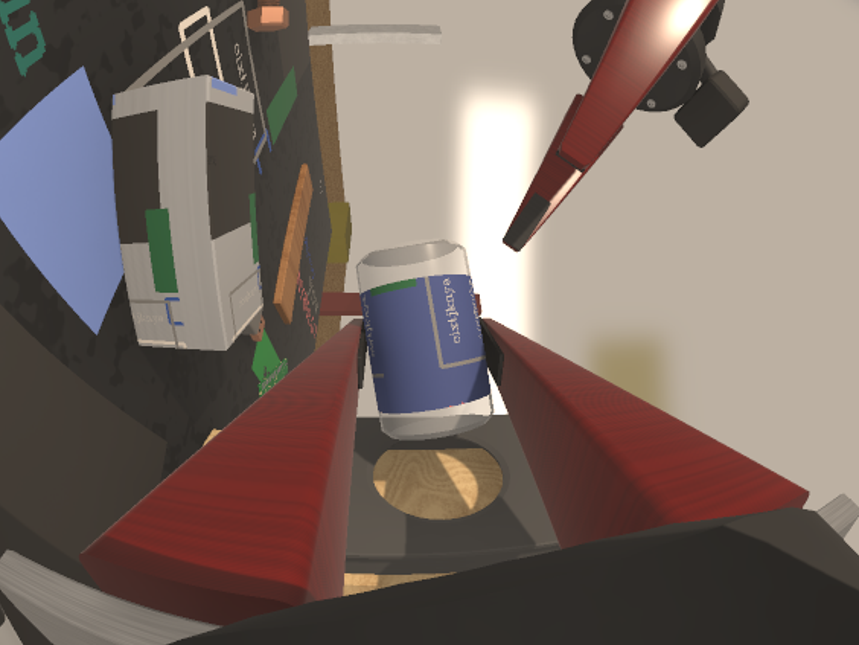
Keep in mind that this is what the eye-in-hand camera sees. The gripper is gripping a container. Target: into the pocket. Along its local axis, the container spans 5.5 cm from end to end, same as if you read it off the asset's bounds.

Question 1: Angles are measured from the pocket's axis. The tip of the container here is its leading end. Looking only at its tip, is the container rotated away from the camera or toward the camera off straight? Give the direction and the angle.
Toward the camera, 23.4°

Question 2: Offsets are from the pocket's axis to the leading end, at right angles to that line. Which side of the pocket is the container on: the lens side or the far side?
the far side

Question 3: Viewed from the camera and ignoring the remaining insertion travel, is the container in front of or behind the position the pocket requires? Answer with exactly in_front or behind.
behind
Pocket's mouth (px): [438, 470]
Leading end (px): [438, 426]
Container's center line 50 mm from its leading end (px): [412, 269]
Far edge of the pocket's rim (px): [440, 432]
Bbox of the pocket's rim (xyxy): [373, 432, 503, 517]
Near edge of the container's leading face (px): [432, 438]
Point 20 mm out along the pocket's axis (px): [441, 418]
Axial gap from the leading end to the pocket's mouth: 12 mm
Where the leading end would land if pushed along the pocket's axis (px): [437, 454]
